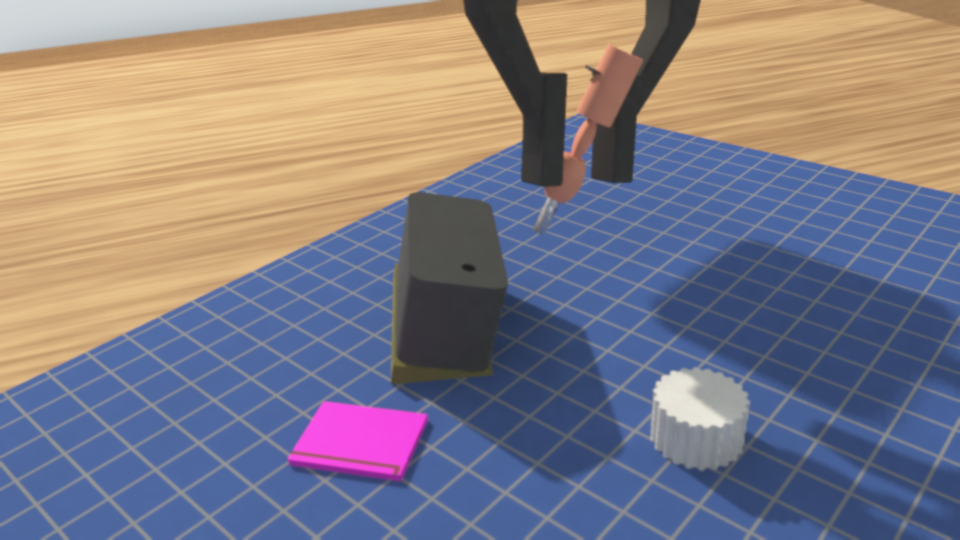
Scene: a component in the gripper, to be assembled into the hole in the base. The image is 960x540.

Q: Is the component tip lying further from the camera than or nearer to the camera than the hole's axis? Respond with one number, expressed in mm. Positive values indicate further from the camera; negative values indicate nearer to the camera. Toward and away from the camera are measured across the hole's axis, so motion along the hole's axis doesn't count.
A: +11.7

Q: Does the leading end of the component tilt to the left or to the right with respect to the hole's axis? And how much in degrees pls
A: left, 12°

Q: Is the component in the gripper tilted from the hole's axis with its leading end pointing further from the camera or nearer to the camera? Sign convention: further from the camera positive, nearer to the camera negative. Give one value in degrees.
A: -9

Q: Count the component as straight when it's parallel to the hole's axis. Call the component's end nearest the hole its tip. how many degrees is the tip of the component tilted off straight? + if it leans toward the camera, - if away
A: +9°

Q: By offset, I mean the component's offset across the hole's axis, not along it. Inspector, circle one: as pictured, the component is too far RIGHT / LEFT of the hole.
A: Right

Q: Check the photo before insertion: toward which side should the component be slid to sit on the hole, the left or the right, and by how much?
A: The left, 18.2 mm
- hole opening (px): [468, 267]
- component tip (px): [538, 231]
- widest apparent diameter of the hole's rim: 15 px
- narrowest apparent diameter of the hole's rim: 7 px
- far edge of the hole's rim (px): [469, 264]
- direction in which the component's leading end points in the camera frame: [-0.40, 0.86, 0.33]
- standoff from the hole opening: 11.0 mm
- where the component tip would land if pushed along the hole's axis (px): [531, 263]
